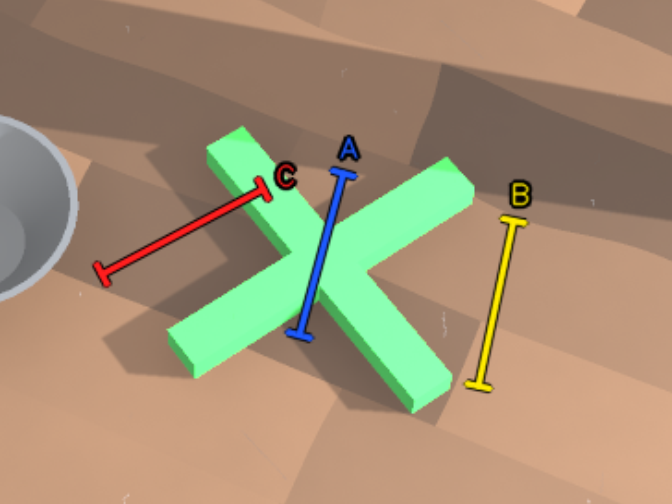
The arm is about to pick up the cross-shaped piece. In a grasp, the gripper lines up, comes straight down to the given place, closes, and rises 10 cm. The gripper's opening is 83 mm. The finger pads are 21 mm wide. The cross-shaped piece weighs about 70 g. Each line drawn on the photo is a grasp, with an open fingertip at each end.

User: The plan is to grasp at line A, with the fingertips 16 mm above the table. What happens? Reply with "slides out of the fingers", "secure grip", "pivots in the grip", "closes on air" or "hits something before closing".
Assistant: closes on air
